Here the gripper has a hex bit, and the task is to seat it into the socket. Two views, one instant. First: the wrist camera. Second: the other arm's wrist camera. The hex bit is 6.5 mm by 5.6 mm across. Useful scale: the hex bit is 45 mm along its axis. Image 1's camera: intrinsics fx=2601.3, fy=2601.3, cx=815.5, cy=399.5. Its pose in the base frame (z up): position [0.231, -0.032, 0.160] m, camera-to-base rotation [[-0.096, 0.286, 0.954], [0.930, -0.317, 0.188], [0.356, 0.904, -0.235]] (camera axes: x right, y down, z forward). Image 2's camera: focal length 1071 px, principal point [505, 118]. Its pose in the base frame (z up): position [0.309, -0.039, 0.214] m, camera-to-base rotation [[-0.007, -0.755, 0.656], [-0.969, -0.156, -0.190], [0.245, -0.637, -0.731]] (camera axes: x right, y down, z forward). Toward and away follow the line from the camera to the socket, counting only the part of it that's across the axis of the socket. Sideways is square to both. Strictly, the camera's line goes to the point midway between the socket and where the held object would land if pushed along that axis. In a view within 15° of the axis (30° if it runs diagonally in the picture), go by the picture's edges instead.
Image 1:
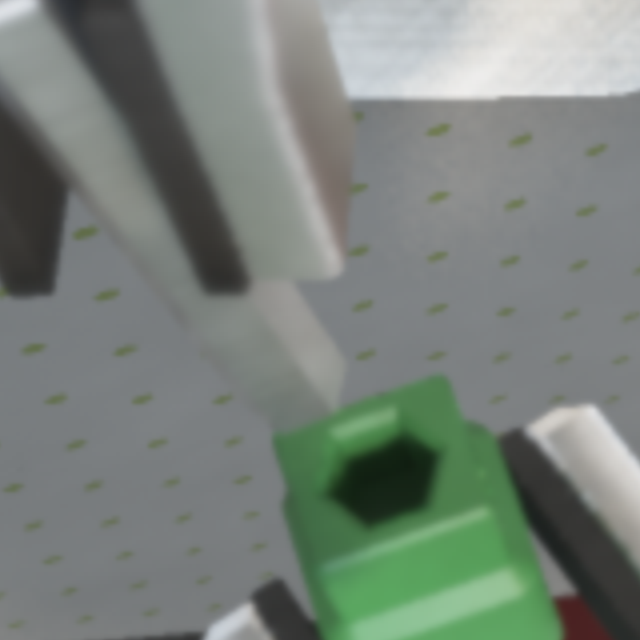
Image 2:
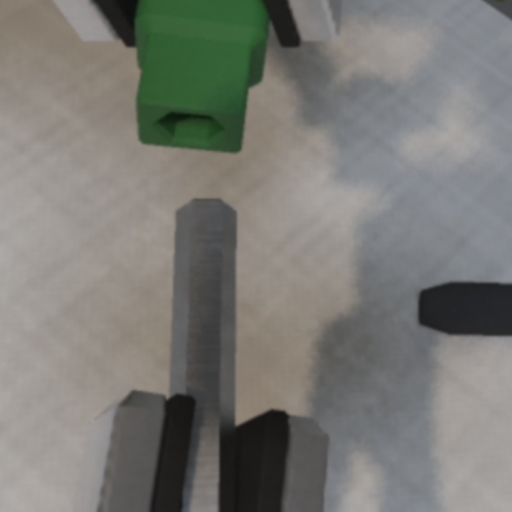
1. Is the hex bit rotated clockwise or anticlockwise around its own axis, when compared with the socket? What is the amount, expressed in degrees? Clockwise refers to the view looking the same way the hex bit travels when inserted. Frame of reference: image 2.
0 degrees
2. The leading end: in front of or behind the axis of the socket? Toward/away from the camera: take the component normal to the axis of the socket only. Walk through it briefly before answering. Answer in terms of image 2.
Image 2: leading end at [206, 207], socket at [190, 129]
Image 1: leading end at [297, 386], socket at [380, 469]
Let g be the gap along the axis, d the offset away from image 2's camera, and s the offset to the right in image 2
s ≈ 2.8 mm
In image 2 it looks 8.3 mm out along the axis: 0.89 g + 0.46 d - 0.01 s = 8.3
In image 1 it looks 6.4 mm out along the axis: 0.45 g + 0.89 d + 0.11 s = 6.4
Solving: g = 7.9 mm, d = 2.9 mm
So: behind
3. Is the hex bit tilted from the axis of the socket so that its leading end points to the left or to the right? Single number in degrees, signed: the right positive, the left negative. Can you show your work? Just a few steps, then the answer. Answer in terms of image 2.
Leading end at [206, 207]
30 mm back along its center line: [200, 489]
If it were straight, that would be at [170, 489]
The difference has a component of 29.6 px to the right
At about 10.64 px/mm, that's 29.6 / 10.64 = 2.8 mm
Its rear end leans asin(2.8 / 30) = 5° that way, so its leading end points to the left
So: -5
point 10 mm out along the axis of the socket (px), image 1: [348, 397]
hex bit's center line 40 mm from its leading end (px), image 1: [27, 20]
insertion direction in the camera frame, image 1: [0.03, 0.44, 0.90]
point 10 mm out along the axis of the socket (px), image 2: [178, 211]
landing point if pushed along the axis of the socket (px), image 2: [214, 144]
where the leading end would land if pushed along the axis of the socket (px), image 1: [324, 444]
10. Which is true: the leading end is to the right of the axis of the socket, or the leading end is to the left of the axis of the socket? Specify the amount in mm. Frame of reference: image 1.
left, 2.4 mm
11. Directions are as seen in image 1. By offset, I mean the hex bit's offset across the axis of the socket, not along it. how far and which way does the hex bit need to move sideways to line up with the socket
2.4 mm right
